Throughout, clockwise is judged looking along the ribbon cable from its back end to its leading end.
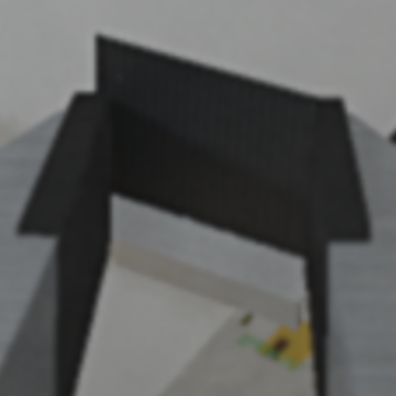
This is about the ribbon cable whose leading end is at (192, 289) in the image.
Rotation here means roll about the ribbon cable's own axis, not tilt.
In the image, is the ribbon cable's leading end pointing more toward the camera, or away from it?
away

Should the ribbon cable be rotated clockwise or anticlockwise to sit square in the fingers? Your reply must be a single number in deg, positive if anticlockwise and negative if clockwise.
21
